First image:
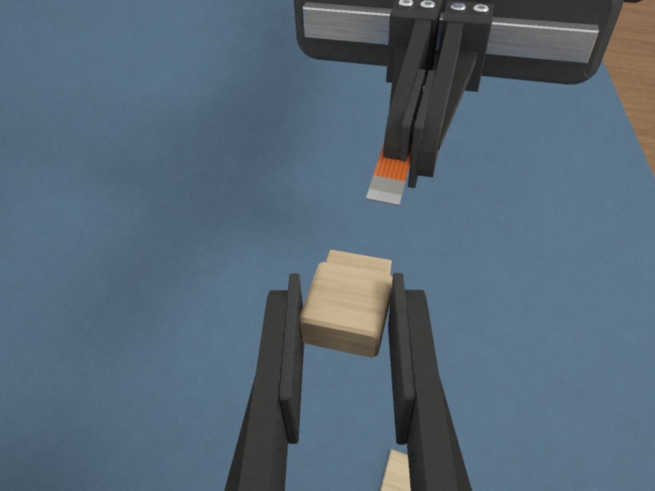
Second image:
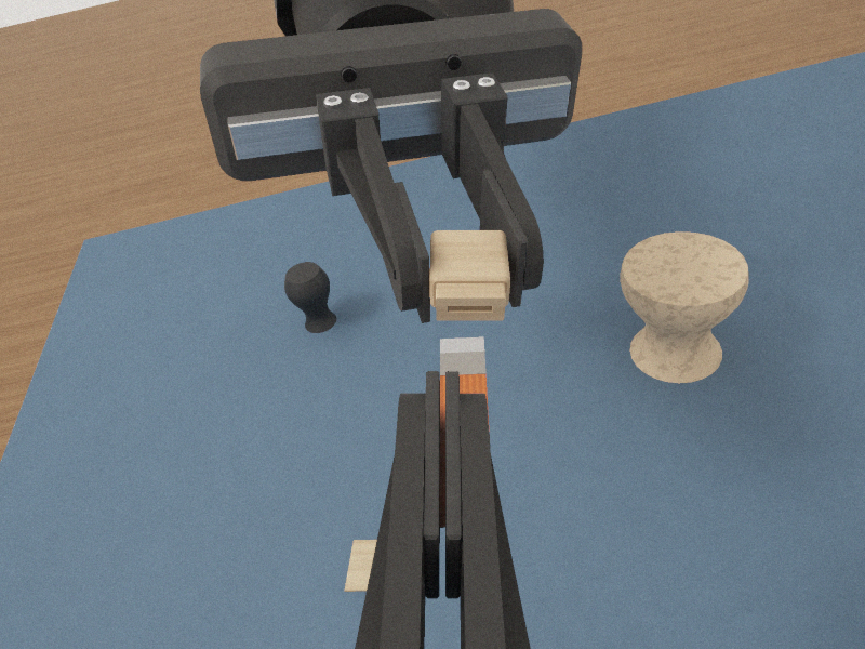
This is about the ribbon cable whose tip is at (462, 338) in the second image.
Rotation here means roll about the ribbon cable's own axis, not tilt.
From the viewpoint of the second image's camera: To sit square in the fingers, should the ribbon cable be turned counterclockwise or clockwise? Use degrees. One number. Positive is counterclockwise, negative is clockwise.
-3.8

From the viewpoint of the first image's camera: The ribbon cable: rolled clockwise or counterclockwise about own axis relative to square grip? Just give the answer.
clockwise

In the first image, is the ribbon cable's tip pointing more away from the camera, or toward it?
toward
